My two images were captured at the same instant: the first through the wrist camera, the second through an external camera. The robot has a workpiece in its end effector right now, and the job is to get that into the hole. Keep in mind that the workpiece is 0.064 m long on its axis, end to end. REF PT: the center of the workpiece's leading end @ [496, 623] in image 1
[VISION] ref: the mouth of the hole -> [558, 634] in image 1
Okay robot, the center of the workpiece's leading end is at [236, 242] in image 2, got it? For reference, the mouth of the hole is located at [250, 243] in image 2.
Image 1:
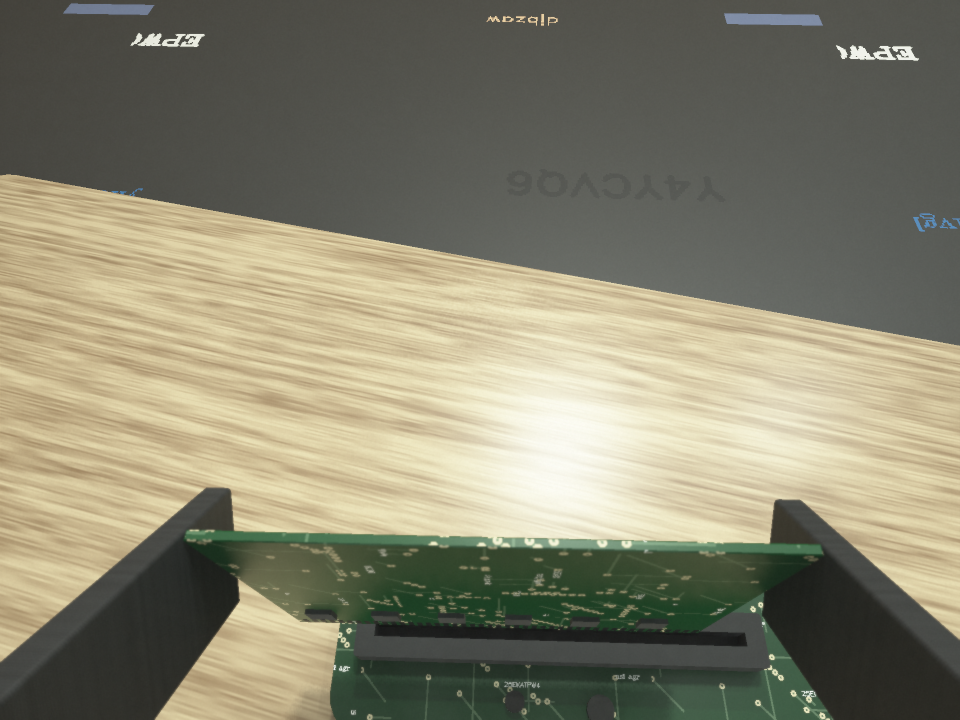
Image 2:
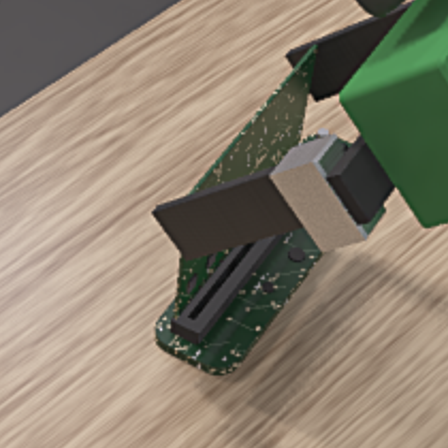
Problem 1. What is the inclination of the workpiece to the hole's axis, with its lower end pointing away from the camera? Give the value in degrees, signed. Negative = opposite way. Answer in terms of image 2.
0
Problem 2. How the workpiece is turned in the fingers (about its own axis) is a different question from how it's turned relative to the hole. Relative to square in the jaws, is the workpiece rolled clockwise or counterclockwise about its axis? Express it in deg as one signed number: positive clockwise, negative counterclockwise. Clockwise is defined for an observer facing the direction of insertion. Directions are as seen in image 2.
0
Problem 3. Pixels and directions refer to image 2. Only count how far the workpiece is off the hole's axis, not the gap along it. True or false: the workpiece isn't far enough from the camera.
True
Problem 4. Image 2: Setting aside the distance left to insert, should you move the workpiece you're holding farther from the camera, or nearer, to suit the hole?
Farther
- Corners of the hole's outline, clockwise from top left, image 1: [378, 622], [741, 632], [744, 646], [377, 636]
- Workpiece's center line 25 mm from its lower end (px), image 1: [497, 600]
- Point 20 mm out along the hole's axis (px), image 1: [566, 619]
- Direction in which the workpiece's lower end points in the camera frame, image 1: [0.02, 0.55, 0.84]
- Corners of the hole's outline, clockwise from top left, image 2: [302, 172], [309, 175], [195, 319], [188, 315]
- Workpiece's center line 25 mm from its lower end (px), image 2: [242, 196]
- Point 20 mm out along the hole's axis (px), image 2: [256, 207]
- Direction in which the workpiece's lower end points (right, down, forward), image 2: [-0.02, 0.60, 0.80]
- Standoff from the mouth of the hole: 14.7 mm
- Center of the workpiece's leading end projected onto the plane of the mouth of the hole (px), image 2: [232, 268]
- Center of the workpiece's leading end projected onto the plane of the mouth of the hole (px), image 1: [496, 634]
